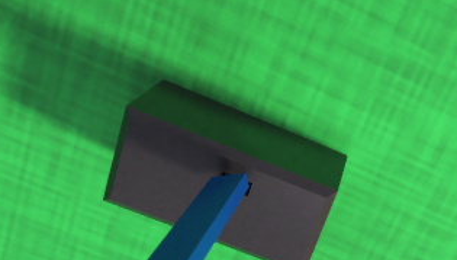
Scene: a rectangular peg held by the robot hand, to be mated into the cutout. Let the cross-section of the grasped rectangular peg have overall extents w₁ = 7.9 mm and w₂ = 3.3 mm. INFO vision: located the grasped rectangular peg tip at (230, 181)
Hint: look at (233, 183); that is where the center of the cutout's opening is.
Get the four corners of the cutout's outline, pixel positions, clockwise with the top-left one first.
(218, 170), (252, 183), (248, 196), (214, 183)
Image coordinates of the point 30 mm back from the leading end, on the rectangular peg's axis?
(193, 235)
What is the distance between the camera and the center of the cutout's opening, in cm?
17.7 cm
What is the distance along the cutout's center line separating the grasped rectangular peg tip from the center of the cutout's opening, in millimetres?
4 mm
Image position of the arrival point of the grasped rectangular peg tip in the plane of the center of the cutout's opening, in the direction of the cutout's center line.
(234, 175)
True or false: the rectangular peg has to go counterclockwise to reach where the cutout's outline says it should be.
False.
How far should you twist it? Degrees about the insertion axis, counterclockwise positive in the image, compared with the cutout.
-31
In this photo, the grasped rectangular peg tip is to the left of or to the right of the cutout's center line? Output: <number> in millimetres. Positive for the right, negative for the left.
0
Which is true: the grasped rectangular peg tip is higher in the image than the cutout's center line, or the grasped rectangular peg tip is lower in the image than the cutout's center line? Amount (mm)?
higher, 2 mm
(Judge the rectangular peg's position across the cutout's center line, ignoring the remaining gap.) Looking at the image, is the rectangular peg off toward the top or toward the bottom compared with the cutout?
It's off toward the top of the image.
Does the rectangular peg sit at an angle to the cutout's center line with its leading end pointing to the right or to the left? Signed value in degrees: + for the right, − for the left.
0
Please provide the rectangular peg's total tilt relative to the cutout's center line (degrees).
0°
